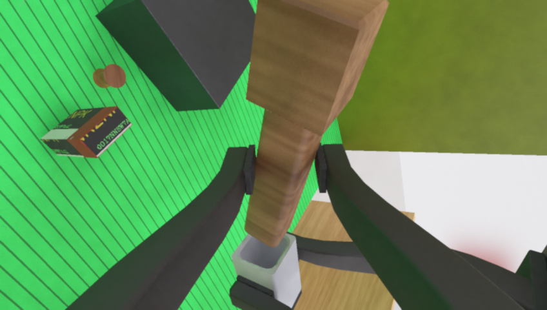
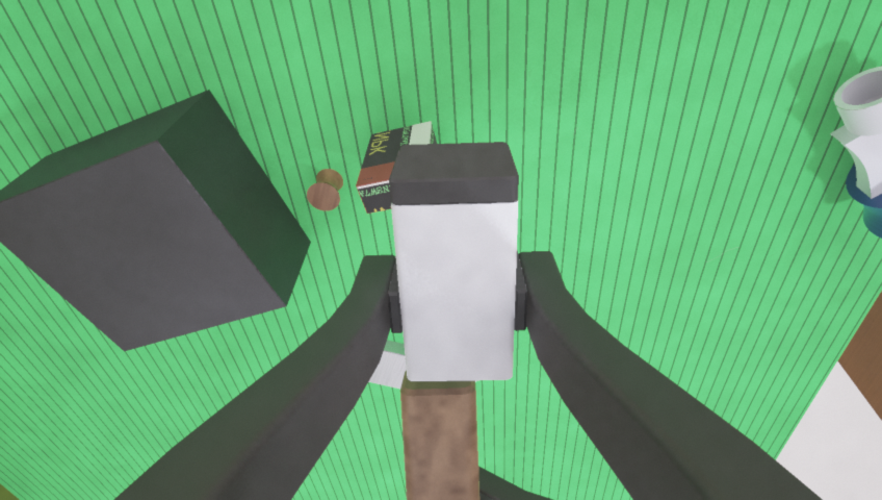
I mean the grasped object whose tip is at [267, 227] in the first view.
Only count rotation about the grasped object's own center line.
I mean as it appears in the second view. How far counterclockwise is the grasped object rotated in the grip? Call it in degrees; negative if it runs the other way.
29.4
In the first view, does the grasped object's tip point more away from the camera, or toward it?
Away
